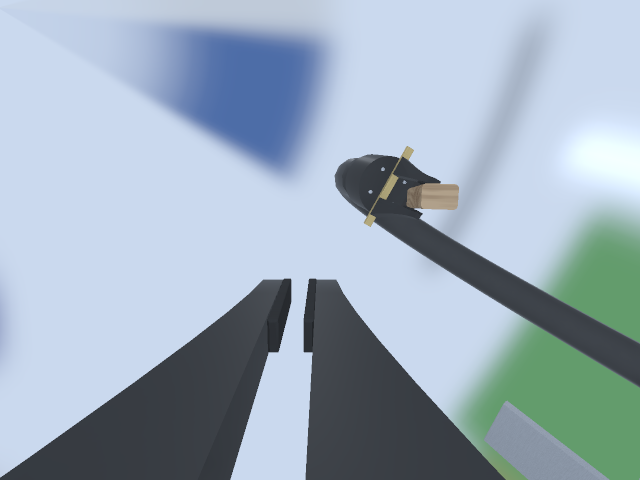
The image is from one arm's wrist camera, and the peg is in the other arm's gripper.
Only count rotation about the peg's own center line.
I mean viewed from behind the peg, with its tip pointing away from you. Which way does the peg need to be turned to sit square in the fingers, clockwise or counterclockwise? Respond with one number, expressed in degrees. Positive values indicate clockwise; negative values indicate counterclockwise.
-27
